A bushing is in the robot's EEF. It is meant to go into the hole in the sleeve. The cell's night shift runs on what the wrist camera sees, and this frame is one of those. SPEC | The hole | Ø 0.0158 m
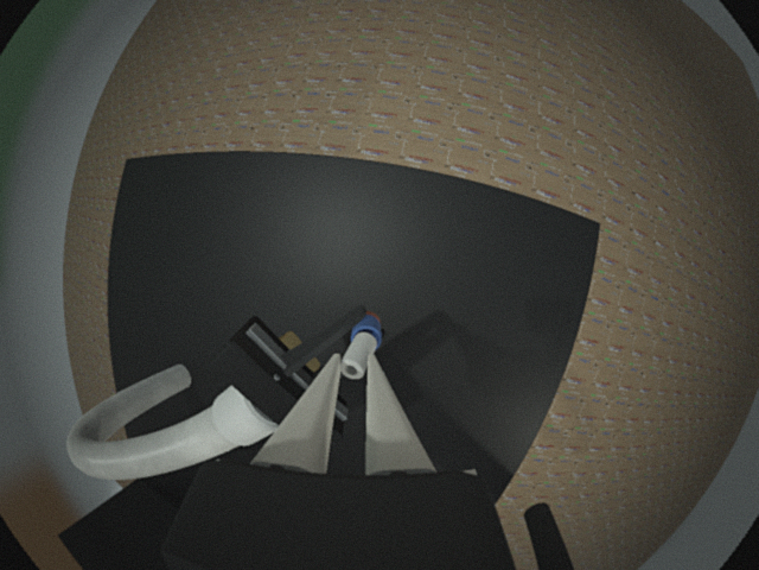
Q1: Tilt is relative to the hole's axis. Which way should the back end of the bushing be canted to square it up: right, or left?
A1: It should be canted right.
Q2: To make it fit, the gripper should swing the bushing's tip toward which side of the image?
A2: Left
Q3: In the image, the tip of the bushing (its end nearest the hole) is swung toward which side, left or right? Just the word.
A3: right
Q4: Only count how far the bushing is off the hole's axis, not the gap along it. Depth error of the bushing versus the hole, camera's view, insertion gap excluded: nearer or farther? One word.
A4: nearer
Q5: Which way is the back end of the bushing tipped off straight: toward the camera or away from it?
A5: The back end is tipped away from the camera.
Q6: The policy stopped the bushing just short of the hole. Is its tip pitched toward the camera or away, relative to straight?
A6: Its tip is pitched toward the camera.
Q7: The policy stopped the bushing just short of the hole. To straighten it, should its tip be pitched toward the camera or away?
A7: Its tip should be pitched away from the camera.
